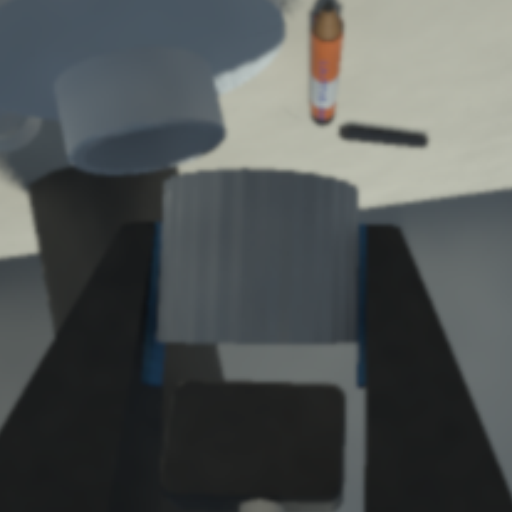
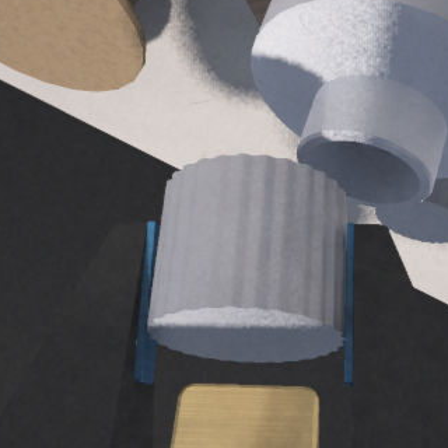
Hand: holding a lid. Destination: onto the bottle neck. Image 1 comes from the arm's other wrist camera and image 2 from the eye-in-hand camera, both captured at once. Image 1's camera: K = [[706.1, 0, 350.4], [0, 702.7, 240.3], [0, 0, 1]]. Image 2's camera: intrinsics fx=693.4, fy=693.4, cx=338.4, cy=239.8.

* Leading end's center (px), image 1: (263,189)
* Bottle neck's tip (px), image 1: (150,150)
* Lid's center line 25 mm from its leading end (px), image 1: (259,334)
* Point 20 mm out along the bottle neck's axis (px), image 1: (174,261)
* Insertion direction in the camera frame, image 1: [-0.24, -0.96, 0.13]
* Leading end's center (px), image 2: (257,200)
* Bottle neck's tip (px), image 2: (363,174)
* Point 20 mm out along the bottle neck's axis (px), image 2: (334,269)
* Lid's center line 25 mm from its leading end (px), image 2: (247,331)
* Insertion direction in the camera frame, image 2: [0.27, -0.88, 0.39]
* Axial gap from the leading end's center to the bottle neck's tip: 11 mm
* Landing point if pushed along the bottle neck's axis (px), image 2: (275,150)
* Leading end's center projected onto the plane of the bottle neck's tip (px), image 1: (248,128)
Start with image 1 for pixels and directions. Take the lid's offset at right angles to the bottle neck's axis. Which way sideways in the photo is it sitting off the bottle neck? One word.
right
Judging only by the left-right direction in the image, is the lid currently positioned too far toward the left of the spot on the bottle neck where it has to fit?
No
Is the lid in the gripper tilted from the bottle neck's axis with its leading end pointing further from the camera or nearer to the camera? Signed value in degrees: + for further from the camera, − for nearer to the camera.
-2.6
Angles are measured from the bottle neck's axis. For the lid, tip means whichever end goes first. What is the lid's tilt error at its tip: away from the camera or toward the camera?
The tip is off by 2.6° toward the camera.
